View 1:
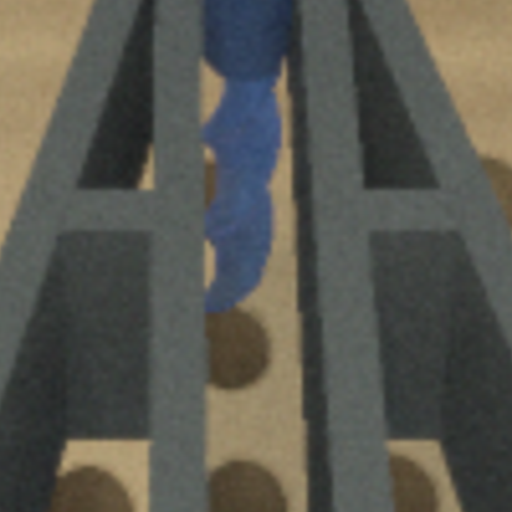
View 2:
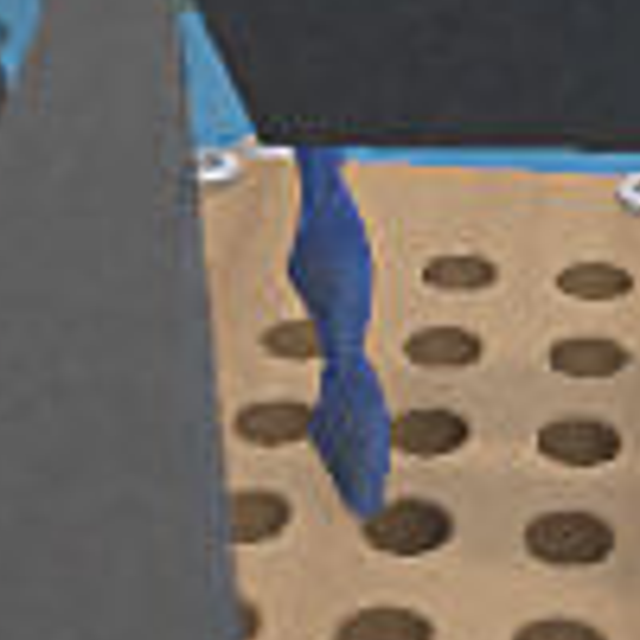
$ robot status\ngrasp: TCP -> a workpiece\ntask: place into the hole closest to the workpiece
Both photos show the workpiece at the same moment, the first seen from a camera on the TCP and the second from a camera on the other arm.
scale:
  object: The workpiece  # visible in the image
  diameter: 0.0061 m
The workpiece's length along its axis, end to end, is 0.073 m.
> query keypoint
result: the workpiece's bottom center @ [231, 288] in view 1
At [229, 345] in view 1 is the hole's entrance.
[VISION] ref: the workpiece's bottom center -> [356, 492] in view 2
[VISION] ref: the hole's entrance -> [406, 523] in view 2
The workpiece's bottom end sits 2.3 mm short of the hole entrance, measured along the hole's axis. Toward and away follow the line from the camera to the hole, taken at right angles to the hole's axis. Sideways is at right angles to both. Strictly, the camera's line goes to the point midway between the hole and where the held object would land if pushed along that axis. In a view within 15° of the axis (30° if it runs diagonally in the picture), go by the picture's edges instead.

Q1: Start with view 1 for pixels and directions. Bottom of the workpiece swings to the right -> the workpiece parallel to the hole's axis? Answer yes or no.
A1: no
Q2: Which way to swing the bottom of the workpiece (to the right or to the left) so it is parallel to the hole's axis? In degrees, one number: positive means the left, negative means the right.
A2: 9.9
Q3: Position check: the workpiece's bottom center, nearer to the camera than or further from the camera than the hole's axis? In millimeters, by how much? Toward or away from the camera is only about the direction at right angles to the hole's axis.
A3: 3.2 mm further
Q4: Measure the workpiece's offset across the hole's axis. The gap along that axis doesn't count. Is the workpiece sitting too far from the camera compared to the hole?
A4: Yes
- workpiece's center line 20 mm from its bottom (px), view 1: [237, 178]
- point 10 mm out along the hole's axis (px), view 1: [254, 301]
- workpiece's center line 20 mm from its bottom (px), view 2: [331, 280]
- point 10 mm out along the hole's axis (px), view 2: [407, 406]
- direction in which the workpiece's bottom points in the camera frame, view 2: [0.06, 0.89, 0.45]
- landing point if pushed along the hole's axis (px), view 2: [356, 518]
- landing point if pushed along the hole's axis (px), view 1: [226, 298]
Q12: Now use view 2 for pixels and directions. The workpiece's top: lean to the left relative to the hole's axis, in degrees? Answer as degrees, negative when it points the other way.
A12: 4.8
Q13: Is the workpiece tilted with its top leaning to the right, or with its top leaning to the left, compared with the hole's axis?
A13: left
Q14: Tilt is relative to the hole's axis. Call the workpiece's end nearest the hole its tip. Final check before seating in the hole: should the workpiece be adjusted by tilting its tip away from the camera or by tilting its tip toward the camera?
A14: It should be adjusted by tilting its tip 9.0° toward the camera.
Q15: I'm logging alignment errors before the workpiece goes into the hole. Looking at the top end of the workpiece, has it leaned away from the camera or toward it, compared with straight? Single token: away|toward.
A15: toward
